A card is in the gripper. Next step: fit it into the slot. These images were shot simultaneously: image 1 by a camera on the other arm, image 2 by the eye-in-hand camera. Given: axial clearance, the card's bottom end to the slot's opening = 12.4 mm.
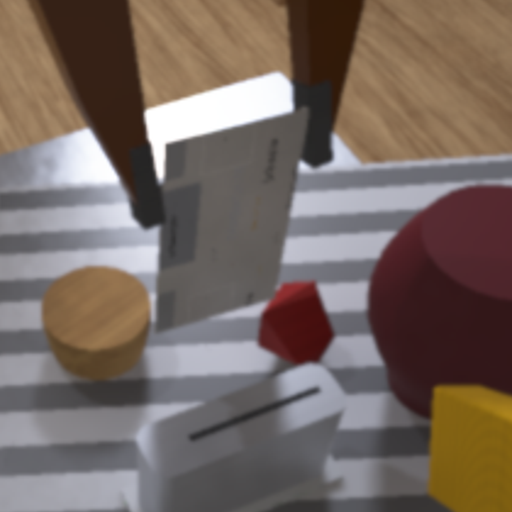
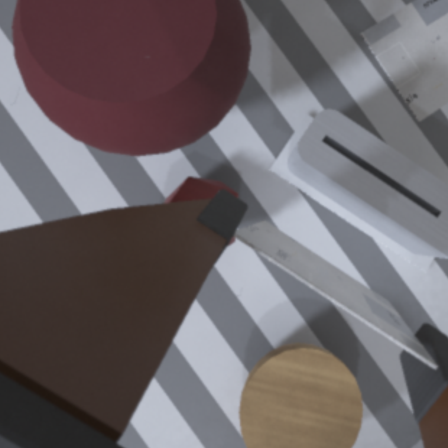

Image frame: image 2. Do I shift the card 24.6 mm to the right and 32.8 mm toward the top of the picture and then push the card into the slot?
Not yet. Tilt the card's rear end 7.5° to the right and 2.7° toward the top of the picture, pivoting on its tip. Then make that move, and slide it straight in.
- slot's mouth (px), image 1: [255, 413]
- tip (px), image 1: [215, 316]
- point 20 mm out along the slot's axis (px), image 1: [261, 383]
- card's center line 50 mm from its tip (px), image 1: [227, 213]
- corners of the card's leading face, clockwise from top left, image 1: [156, 332], [270, 298], [271, 300], [157, 334]
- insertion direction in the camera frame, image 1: [0.07, 0.59, 0.80]
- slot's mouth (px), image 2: [382, 176]
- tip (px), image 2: [326, 261]
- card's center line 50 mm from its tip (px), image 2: [329, 279]
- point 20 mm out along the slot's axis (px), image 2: [395, 171]
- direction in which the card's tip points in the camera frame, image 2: [-0.02, 0.09, 1.00]
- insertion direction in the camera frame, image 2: [-0.15, 0.13, 0.98]
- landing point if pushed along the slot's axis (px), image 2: [321, 260]
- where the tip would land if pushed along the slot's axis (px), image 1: [213, 335]
